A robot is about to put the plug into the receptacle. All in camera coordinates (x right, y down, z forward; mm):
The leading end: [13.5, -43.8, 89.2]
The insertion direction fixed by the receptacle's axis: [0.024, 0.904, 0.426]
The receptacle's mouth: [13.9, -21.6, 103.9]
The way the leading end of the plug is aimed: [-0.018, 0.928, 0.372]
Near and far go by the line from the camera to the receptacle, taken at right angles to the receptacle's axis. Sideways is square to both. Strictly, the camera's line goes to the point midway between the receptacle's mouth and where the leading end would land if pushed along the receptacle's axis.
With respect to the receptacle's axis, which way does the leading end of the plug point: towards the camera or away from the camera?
towards
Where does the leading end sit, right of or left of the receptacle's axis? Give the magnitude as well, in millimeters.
right, 0.7 mm
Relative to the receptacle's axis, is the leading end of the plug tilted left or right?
left
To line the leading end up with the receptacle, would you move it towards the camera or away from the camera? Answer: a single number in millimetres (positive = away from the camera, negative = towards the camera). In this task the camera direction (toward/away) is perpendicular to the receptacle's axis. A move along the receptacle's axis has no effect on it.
3.8
